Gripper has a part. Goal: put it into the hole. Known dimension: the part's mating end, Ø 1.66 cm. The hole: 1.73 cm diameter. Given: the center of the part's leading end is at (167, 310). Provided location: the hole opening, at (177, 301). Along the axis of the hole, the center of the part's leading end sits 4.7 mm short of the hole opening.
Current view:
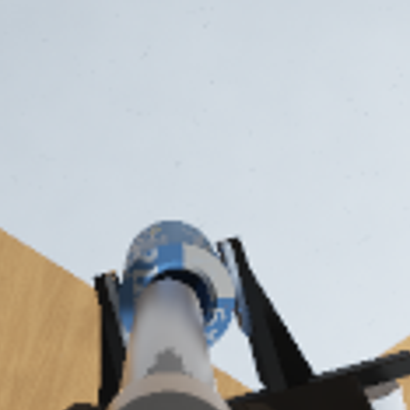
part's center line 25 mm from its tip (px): (167, 333)
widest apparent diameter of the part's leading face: 58 px
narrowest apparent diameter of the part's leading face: 57 px
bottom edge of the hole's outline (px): (177, 333)
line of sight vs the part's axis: 12°
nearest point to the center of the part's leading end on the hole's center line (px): (177, 304)
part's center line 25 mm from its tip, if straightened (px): (170, 333)
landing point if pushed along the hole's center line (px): (167, 307)
